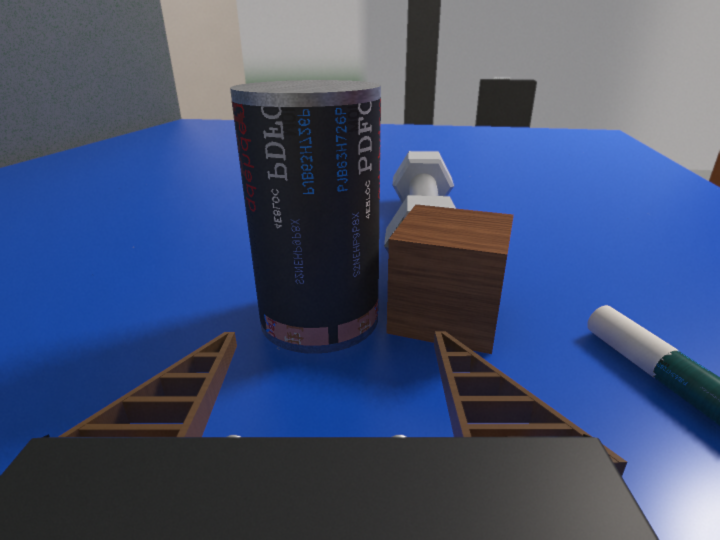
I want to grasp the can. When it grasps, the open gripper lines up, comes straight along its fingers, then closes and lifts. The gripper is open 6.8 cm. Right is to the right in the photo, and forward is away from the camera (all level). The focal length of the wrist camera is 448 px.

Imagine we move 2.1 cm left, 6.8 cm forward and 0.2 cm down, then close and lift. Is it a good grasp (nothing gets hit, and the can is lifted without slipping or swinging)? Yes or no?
No

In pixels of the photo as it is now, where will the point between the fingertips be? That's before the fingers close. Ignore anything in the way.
(298, 258)
